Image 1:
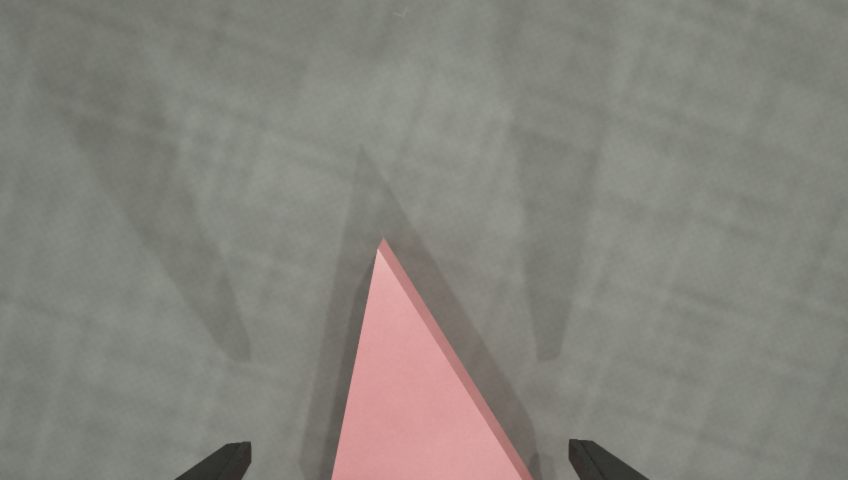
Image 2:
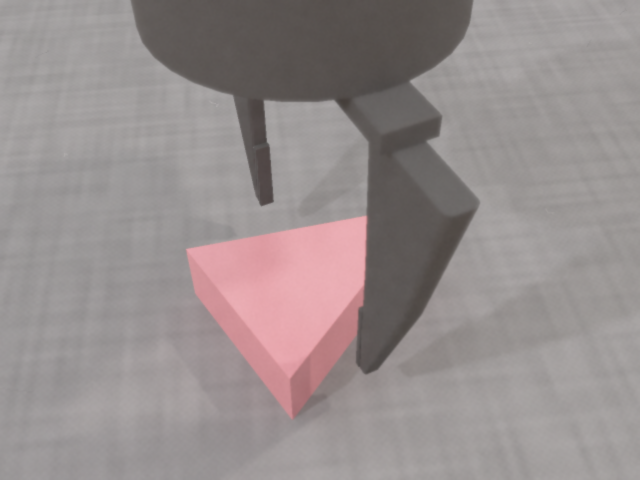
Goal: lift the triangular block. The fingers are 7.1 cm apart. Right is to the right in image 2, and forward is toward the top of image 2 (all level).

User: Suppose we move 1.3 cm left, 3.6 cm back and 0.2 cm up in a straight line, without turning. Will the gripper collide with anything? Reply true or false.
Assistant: true
